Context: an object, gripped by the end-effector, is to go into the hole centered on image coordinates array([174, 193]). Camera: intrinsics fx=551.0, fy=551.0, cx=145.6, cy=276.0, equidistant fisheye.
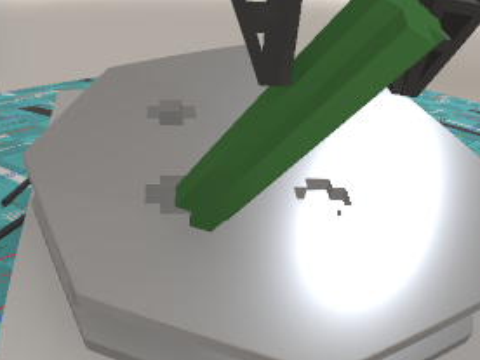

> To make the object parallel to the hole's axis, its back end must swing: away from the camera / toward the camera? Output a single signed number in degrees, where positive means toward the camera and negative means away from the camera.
-17
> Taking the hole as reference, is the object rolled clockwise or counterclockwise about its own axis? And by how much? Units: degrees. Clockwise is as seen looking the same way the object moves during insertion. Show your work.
Across its tip, its midline runs from [175, 196] to [226, 211]
Matched to the hole, that would run from [175, 196] to [226, 211]
So it's rolled about 0°
Answer: 0°
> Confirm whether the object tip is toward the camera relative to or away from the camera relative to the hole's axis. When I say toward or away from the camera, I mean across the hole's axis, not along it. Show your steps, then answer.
Tip at [201, 204], hole at [174, 193]
Gap along the axis ≈ 10.1 mm
Pushed straight in, it lands at [199, 228]
Its miss has a component of 33.5 px toward the camera
Scale that way ≈ 2.11 px/mm
Offset = 33.5 / 2.11 = 15.9 mm
Answer: Toward
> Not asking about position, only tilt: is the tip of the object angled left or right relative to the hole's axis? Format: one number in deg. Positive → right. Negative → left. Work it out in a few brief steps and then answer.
Tip at [201, 204]
50 mm back along its center line: [302, 108]
If it were straight, that would be at [211, 49]
The difference has a component of 90.2 px right
At about 4.27 px/mm, that's 90.2 / 4.27 = 21.1 mm
Its back end leans asin(21.1 / 50) = 25° that way, so its tip points left
Answer: -25
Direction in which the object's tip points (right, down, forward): [-0.39, 0.34, 0.86]
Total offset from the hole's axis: 18.0 mm
